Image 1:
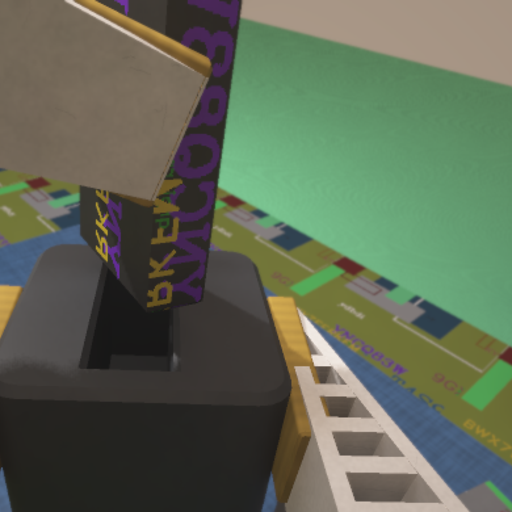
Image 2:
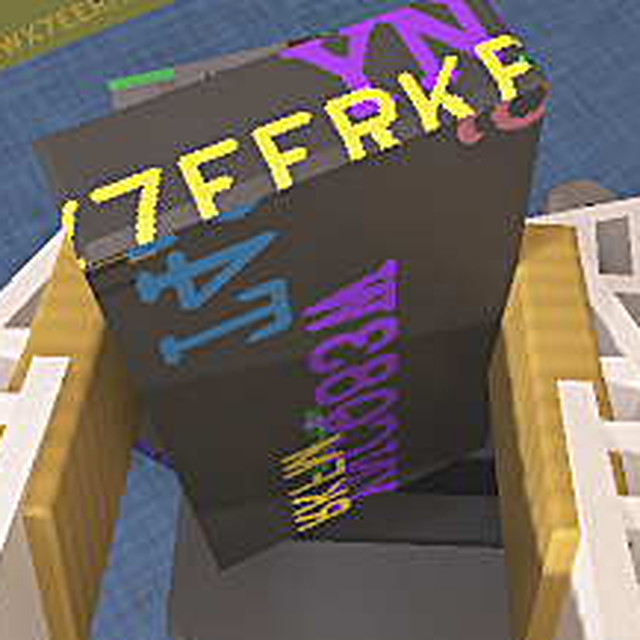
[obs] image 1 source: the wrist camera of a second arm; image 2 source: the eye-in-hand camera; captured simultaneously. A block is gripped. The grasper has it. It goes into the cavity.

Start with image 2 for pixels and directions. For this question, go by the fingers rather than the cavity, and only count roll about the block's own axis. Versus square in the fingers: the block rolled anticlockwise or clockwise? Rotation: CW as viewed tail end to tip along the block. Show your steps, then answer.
Across its tip, its midline runs from (211, 527) to (457, 413)
Square in the fingers, that would run from (202, 466) to (473, 471)
So it's rolled about 27° anticlockwise
So: Anticlockwise
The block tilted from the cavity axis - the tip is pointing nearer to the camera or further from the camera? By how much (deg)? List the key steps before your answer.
Tip at (337, 469)
50 mm back along its center line: (310, 246)
If it were straight, that would be at (335, 264)
The difference has a component of 17.3 px further from the camera
At about 10.55 px/mm, that's 17.3 / 10.55 = 1.6 mm
Its tail end leans asin(1.6 / 50) = 2° that way, so its tip points nearer to the camera
So: 2° nearer
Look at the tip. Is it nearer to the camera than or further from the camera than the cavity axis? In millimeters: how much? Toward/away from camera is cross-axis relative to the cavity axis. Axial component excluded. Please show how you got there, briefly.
Image 2: tip at (337, 469), cavity at (391, 476)
Image 1: tip at (135, 268), cavity at (136, 303)
Let g be the gap along the axis, d the offset away from image 2's camera, and s the offset to the right in image 2
s ≈ -6.6 mm
In image 2 it looks 0.1 mm out along the axis: 0.33 g + 0.94 d + 0.07 s = 0.1
In image 1 it looks 7.0 mm out along the axis: 0.84 g - 0.03 d - 0.55 s = 7.0
Solving: g = 4.0 mm, d = -0.8 mm
So: 0.8 mm nearer
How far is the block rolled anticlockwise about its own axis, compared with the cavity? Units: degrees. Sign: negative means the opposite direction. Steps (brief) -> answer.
Across its tip, its midline runs from (211, 527) to (457, 413)
Matched to the cavity, that would run from (202, 466) to (473, 472)
So it's rolled about 27° anticlockwise
So: 27
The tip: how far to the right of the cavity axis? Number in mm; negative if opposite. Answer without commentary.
-6.6
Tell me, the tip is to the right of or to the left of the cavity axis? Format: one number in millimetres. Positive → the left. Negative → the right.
6.6
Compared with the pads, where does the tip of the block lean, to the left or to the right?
Right
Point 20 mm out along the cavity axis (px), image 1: (137, 207)
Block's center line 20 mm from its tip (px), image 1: (140, 170)
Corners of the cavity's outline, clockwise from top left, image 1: (109, 256), (172, 259), (174, 367), (86, 364)
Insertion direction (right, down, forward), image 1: [-0.06, 0.83, 0.55]
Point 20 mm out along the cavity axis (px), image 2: (398, 415)
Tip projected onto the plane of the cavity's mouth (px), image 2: (337, 480)
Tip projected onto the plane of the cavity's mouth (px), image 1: (135, 285)
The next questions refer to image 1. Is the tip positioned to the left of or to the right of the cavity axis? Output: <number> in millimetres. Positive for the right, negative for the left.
-0.4
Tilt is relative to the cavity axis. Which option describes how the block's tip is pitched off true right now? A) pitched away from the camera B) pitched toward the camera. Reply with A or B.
B
